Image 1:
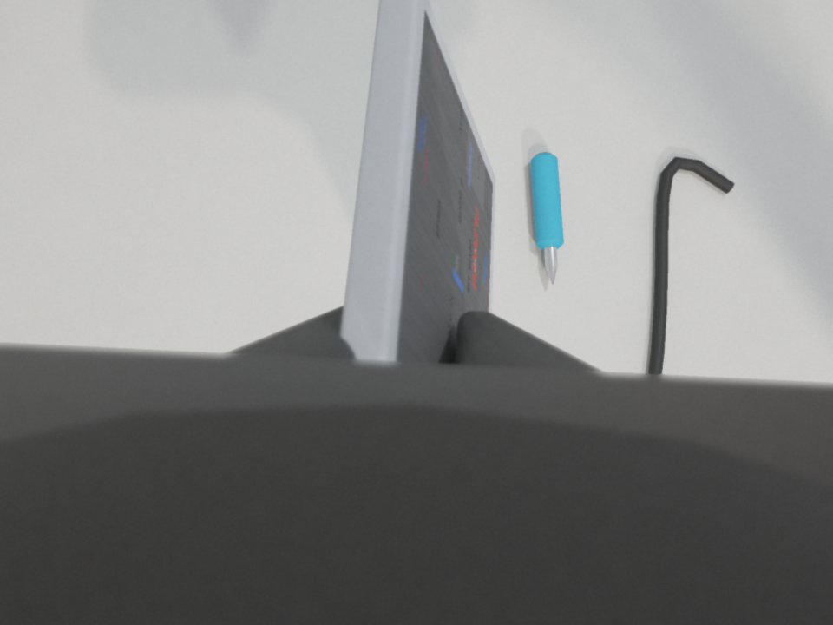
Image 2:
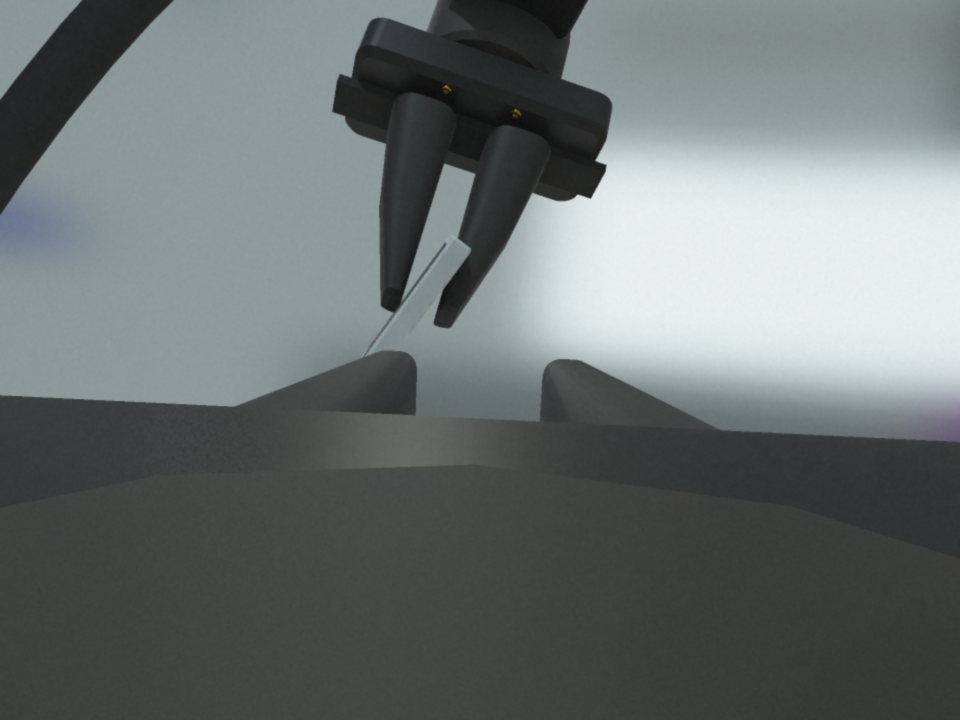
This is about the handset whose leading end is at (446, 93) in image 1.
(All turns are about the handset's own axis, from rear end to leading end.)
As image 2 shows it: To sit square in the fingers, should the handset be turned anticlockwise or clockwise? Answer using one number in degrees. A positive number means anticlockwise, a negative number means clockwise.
19
